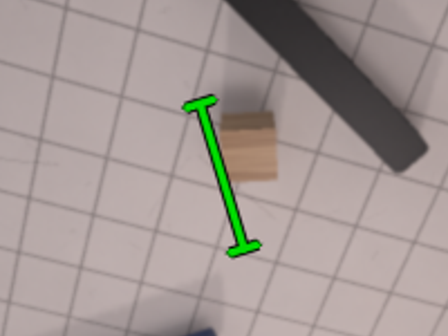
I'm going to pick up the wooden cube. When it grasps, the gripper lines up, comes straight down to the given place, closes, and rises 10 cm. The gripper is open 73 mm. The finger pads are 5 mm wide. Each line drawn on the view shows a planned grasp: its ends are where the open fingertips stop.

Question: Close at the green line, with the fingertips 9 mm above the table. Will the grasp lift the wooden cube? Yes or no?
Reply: No
